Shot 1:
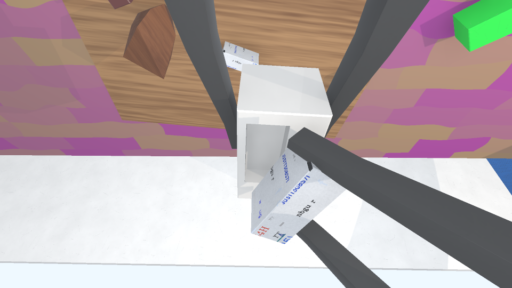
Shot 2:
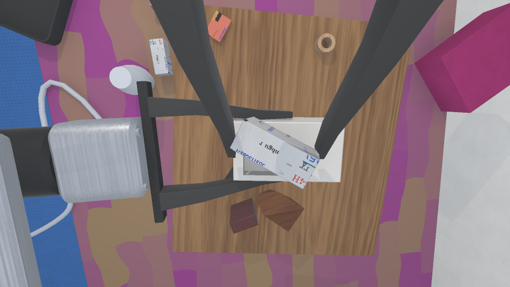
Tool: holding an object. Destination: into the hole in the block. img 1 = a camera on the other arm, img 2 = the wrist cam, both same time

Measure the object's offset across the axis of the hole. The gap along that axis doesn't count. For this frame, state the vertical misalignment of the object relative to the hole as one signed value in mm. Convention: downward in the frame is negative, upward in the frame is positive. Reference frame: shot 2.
+11.8 mm
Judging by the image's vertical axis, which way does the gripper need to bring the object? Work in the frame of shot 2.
Down
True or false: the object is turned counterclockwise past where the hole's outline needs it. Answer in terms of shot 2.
False
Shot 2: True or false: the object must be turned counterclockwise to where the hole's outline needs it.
True
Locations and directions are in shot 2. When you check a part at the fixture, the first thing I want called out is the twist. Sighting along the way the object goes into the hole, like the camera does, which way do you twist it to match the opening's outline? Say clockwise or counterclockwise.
counterclockwise
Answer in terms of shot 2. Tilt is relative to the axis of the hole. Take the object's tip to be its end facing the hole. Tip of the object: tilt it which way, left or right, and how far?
11° to the left
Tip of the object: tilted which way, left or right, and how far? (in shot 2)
11° to the right
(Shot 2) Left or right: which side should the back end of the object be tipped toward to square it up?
Right
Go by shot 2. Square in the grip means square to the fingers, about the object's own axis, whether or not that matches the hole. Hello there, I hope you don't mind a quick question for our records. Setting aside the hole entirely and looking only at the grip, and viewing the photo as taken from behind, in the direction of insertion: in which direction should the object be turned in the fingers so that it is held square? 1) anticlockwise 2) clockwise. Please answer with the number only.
1
